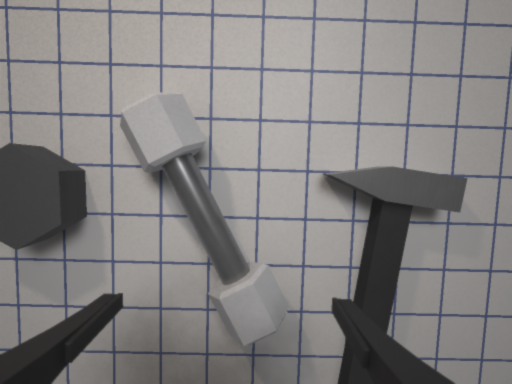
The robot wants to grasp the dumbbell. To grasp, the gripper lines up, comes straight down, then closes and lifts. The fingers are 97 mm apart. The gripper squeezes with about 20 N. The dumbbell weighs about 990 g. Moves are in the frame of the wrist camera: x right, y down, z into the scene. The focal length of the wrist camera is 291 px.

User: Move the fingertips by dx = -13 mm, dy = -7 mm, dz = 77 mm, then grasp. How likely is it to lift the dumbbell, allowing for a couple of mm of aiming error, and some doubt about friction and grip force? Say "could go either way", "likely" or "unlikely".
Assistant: unlikely

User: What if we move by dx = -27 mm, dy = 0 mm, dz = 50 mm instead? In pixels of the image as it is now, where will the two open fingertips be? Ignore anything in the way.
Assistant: [117, 270] and [269, 274]

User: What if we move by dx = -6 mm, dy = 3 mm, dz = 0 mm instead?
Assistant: [110, 305] and [318, 310]
